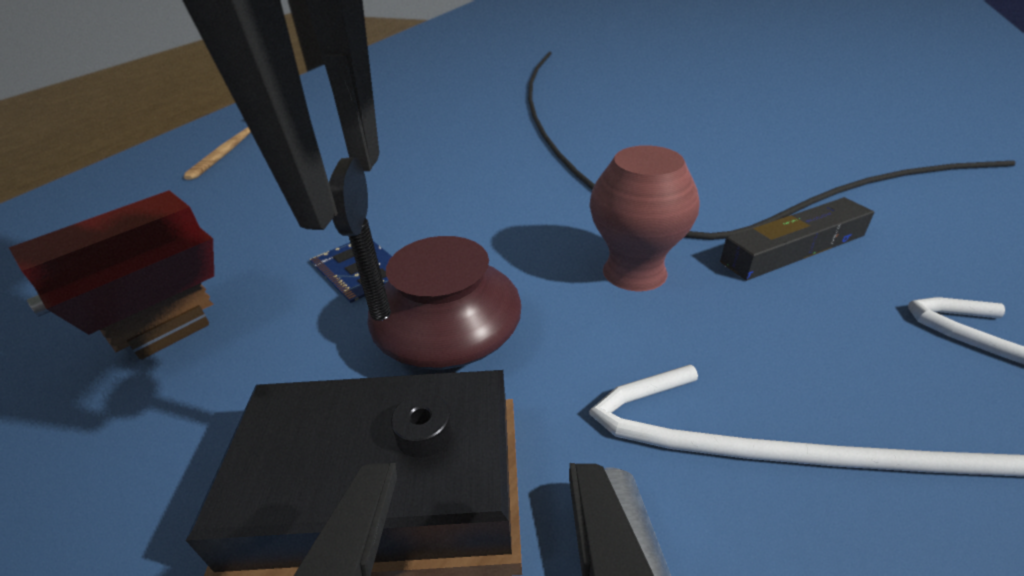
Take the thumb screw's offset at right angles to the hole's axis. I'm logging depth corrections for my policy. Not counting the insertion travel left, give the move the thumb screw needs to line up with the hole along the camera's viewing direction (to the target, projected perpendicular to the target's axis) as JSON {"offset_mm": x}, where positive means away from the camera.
{"offset_mm": -1.5}

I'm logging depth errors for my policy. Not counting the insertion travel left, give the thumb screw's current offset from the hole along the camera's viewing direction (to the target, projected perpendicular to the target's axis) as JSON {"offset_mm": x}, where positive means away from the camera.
{"offset_mm": 1.5}

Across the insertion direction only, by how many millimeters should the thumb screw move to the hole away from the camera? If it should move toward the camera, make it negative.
-1.5 mm

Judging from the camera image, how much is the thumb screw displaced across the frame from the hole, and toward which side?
3.4 mm toward the left
